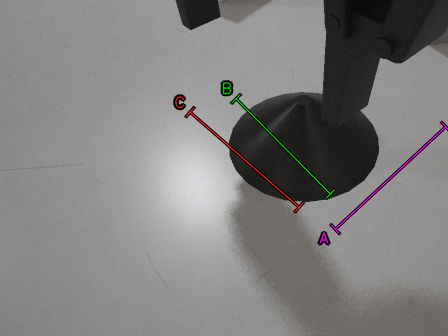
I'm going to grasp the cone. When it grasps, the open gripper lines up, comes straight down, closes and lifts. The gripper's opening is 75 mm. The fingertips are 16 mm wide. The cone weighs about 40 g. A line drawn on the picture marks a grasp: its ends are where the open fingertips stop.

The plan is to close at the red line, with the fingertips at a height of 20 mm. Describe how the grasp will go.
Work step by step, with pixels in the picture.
Open fingertips: [190, 112] and [299, 207]
Way in: clear.
Between the pads: nothing. They close 14 mm short of it.
Answer: The fingers miss it, and close on air.
